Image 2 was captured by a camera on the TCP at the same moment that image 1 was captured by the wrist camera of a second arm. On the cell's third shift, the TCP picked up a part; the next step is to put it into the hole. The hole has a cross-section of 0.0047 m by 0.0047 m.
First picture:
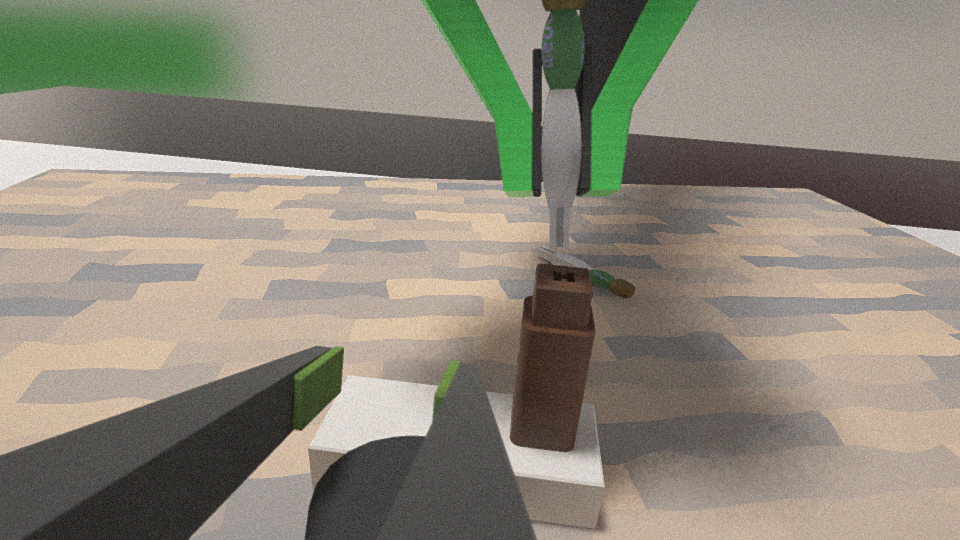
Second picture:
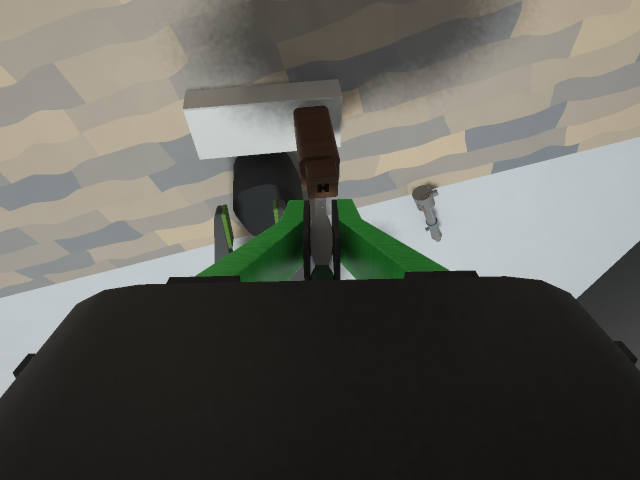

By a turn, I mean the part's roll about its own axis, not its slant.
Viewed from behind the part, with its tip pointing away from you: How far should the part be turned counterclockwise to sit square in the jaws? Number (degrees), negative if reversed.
0.0

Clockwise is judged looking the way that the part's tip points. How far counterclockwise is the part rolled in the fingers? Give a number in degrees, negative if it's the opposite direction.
0.0
